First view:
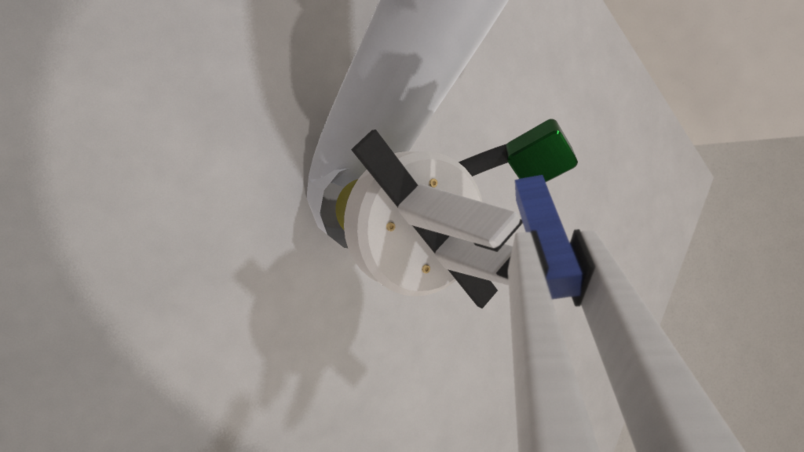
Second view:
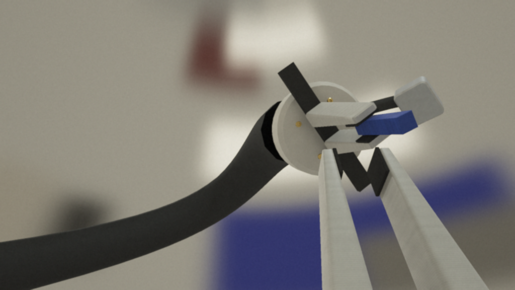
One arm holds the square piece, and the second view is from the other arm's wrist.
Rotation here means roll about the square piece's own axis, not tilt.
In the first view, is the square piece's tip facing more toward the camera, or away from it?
Away
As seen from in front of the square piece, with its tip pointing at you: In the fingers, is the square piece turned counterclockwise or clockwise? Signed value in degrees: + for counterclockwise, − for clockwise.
-10.8
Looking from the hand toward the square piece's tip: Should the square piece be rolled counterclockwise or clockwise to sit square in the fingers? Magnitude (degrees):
10.8° clockwise
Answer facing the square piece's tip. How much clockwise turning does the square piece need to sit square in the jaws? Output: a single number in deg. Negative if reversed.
-10.8
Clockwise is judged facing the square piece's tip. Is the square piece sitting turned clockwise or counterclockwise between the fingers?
Clockwise
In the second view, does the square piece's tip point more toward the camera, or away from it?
Toward
